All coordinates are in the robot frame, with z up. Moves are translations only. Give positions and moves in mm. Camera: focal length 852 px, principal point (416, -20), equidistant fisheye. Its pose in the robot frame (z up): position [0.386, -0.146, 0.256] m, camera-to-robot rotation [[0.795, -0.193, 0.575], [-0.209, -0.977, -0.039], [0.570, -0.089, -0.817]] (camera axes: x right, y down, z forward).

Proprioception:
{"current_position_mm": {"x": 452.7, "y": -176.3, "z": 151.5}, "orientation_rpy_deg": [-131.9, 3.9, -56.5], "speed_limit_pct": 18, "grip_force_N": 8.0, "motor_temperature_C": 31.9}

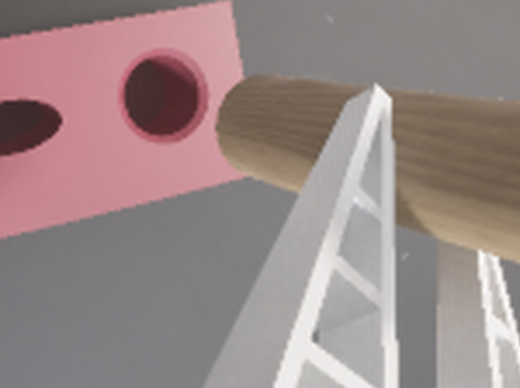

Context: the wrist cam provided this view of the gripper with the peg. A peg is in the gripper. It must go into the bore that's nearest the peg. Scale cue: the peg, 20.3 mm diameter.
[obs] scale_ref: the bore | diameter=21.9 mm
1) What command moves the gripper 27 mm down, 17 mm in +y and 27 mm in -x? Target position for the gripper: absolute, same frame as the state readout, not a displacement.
{"x": 425.7, "y": -159.3, "z": 124.5}

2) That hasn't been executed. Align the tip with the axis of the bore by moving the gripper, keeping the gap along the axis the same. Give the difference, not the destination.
{"x": 2.6, "y": 2.9, "z": 0.0}
